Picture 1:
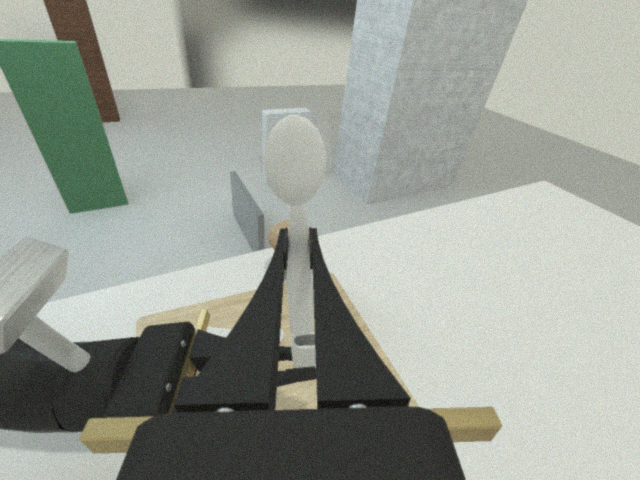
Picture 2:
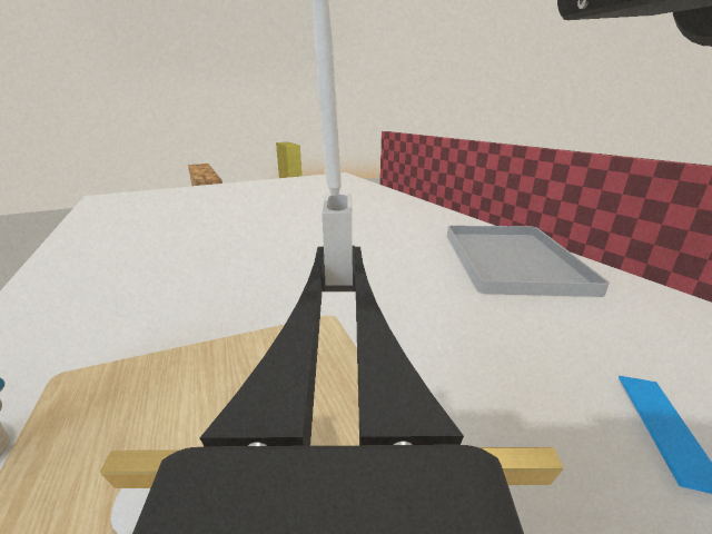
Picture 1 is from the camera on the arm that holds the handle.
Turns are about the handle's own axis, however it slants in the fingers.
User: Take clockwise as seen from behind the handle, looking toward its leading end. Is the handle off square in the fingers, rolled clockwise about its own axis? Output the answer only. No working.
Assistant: No
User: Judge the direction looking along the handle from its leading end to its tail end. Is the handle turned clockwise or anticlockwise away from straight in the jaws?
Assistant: Clockwise
